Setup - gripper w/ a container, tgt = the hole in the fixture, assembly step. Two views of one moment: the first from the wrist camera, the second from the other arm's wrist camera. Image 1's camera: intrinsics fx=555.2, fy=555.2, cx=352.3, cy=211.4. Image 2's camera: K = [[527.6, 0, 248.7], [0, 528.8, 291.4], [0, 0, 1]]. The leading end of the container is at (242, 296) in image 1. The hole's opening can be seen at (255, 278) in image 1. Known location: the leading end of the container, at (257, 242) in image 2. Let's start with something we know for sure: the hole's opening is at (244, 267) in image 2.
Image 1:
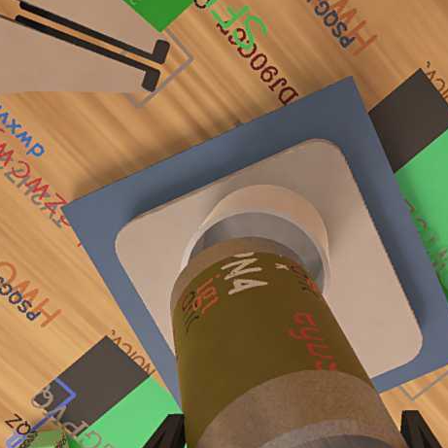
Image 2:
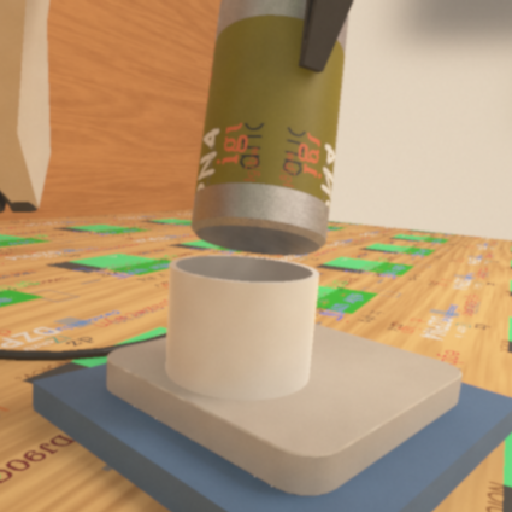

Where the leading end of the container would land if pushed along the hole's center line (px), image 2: (255, 269)
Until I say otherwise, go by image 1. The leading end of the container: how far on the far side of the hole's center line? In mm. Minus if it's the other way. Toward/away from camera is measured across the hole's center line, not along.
4
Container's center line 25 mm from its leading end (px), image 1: (257, 341)
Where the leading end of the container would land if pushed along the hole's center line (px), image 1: (245, 285)
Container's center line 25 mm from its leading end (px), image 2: (265, 172)
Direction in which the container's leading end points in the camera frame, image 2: [-0.12, 0.99, -0.12]
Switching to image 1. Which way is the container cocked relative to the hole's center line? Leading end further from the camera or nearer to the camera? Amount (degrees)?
5° nearer
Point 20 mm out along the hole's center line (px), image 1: (249, 301)
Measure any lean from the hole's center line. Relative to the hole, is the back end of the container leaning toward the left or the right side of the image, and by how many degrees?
Toward the right side, 19 degrees
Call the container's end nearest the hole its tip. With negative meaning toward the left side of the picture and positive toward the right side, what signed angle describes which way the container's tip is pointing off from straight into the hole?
-19°
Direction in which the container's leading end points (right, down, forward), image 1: [-0.35, -0.40, 0.85]
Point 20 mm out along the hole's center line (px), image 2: (248, 209)
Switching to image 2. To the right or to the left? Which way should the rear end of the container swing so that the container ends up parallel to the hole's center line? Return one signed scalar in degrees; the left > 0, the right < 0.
3
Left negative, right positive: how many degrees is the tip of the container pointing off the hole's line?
-3°
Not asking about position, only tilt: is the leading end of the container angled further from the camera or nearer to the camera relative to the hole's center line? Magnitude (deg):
20° nearer
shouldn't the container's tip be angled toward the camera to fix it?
no
